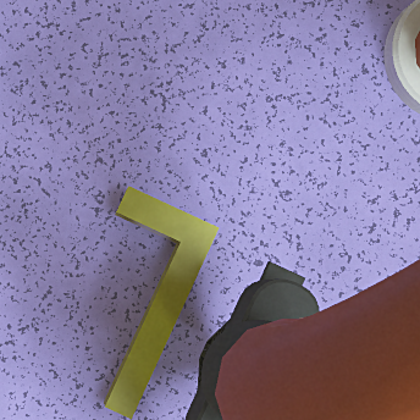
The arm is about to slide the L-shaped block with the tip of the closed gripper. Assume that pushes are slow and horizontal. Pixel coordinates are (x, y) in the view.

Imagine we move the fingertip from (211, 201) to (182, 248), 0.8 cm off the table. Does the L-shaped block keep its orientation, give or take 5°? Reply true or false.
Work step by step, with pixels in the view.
In the view, it goes mostly down.
The center of mass is at (158, 290).
The push's line passes through the center of mass.
Pushing down, through the center of mass, slides it with almost no turn.
Answer: true
